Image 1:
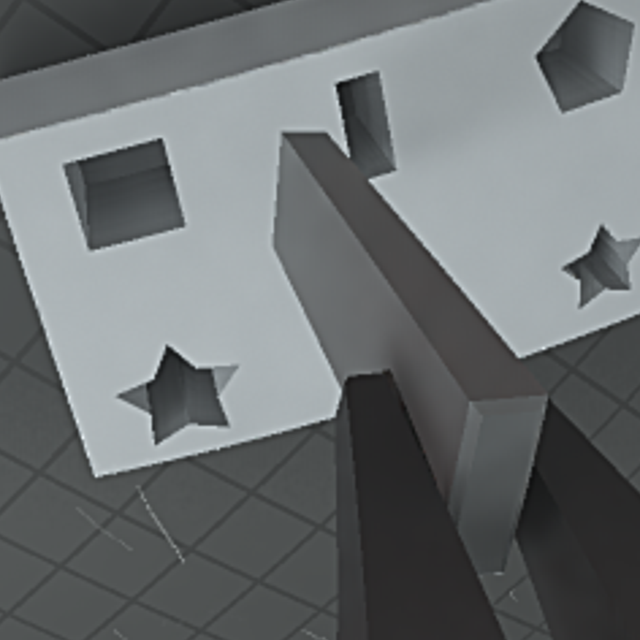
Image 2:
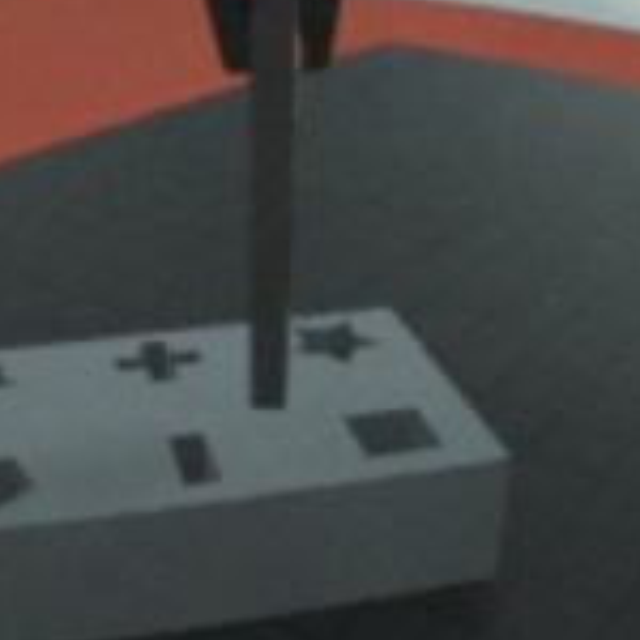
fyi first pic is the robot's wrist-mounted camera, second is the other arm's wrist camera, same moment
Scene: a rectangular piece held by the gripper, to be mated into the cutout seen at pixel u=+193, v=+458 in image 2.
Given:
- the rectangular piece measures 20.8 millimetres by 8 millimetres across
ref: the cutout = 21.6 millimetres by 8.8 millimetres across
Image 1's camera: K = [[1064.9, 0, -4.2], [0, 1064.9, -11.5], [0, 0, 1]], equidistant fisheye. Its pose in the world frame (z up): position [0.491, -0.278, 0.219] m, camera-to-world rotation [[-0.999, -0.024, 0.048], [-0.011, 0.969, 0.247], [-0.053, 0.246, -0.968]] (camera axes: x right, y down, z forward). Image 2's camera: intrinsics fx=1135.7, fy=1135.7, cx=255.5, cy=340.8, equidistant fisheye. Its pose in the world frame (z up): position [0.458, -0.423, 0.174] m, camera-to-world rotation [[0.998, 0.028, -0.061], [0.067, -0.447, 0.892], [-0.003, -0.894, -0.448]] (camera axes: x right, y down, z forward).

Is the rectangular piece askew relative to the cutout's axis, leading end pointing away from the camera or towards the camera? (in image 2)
Away
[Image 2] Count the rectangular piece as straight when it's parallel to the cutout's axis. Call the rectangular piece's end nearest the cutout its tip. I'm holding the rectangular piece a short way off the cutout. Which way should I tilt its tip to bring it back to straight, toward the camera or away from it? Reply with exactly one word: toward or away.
toward
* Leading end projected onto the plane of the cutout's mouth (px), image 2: [269, 450]
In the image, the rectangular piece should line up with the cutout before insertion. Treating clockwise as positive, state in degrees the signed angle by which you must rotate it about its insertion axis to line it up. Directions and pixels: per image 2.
-17°
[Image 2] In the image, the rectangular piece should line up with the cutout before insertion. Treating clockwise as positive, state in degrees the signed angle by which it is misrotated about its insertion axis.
+17°
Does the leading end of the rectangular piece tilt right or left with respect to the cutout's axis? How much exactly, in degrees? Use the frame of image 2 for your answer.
0 degrees
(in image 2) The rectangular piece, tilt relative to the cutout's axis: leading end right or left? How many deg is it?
0 degrees
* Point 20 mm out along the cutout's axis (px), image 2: [191, 381]
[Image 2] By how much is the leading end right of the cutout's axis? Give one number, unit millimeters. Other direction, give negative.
17.3
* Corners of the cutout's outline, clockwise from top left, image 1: [334, 83], [378, 70], [396, 170], [354, 183]
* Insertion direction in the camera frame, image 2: [0.00, 0.89, 0.45]
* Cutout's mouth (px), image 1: [366, 128]
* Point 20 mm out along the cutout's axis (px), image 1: [397, 170]
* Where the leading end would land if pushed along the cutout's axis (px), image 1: [278, 149]
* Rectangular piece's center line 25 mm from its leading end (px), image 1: [330, 238]
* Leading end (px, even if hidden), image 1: [298, 187]
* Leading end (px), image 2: [269, 384]
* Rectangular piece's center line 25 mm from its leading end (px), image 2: [271, 287]
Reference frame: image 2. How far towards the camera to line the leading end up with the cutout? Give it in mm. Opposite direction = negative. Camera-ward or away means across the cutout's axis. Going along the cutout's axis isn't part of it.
2.7
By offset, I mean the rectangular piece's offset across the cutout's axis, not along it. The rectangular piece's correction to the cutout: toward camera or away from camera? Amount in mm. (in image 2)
Toward camera, 2.7 mm.
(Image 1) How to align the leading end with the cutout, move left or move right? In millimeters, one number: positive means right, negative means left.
17.0
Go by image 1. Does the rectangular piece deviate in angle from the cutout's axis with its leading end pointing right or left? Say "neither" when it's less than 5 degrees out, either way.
neither
